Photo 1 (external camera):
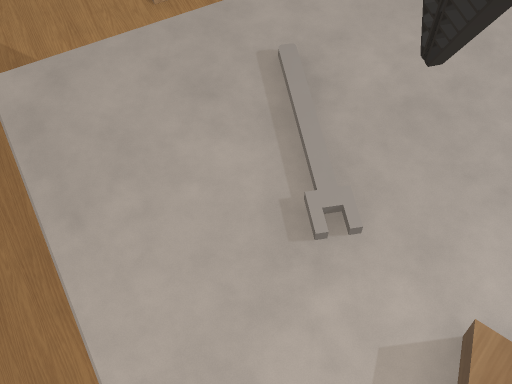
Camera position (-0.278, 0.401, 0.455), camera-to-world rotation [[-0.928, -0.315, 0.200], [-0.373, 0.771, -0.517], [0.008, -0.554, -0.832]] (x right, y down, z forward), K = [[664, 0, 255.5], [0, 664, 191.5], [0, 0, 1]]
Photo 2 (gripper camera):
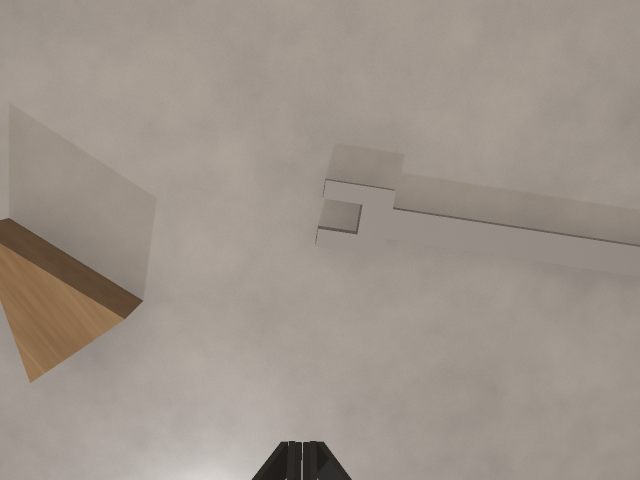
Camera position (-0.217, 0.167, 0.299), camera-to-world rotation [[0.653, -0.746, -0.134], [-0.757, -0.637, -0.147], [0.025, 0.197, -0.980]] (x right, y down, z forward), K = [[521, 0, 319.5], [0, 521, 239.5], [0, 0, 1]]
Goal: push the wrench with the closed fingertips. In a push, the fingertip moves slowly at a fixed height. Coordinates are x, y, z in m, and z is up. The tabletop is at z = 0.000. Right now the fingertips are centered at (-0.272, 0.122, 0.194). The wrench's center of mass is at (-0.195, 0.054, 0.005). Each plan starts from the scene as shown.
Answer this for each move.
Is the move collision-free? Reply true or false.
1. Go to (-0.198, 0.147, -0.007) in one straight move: false
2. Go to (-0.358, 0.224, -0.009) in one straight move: false
